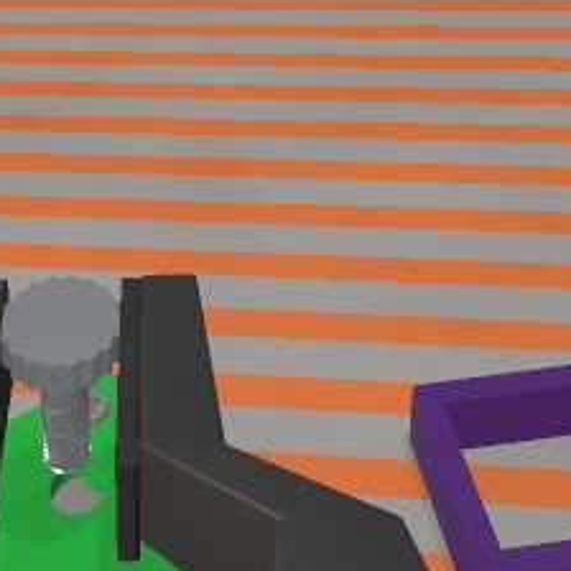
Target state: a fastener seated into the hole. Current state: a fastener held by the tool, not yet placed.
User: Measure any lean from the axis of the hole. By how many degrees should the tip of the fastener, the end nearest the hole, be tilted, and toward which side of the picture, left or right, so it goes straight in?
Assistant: 4° to the right

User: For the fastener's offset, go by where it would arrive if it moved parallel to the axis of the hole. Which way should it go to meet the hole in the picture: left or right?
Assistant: Right

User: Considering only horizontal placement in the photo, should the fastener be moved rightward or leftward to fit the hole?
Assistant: It should be moved rightward.
